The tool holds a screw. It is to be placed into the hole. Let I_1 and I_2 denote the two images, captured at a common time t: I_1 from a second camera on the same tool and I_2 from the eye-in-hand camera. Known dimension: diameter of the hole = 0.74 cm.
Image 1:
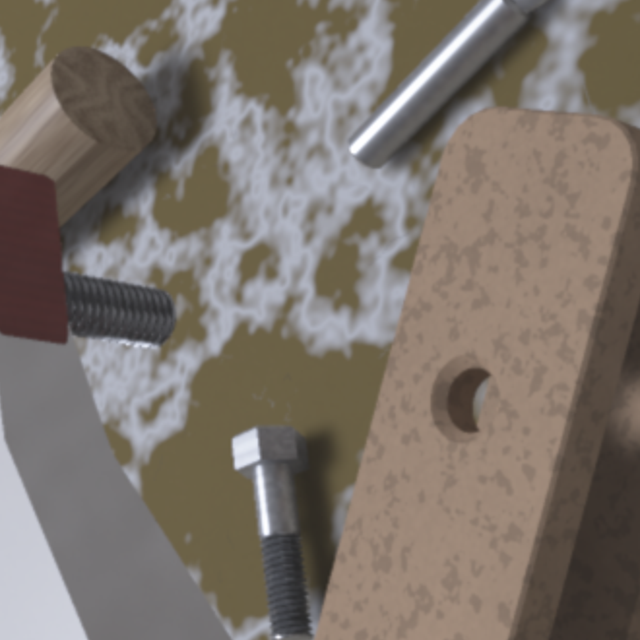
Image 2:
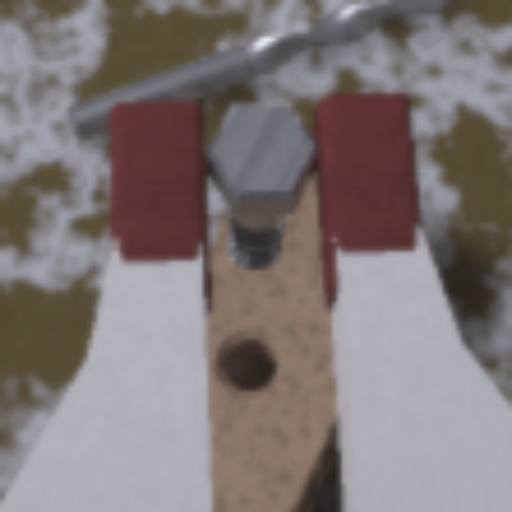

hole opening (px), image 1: (464, 398)
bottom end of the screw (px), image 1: (157, 318)
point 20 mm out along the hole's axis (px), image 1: (329, 367)
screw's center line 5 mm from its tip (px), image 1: (117, 311)
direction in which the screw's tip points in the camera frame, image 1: [0.84, 0.17, 0.52]
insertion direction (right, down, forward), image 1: [0.87, 0.22, 0.44]
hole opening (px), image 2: (250, 363)
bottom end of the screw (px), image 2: (254, 246)
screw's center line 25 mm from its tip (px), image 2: (262, 167)
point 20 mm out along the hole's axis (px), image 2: (244, 316)
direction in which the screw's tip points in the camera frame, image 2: [-0.04, 0.39, 0.92]
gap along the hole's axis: 44 mm
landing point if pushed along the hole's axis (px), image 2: (266, 362)
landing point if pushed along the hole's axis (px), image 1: (479, 393)
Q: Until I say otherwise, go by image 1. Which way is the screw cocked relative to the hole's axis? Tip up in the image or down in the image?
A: up
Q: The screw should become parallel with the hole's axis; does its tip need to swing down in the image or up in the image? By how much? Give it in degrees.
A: down, 2 degrees
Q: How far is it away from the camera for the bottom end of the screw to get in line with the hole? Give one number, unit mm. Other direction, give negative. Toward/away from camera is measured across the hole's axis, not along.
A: 2
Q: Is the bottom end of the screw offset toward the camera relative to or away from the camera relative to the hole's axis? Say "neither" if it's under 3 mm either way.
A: neither
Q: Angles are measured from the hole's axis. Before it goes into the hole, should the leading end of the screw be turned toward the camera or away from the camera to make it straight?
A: toward
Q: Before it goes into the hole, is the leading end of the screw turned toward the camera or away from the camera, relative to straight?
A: away
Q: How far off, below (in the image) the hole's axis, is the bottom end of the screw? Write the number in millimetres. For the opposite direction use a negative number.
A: -1
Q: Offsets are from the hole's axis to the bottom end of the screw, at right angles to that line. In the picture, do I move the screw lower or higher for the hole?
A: Move it lower in the picture.
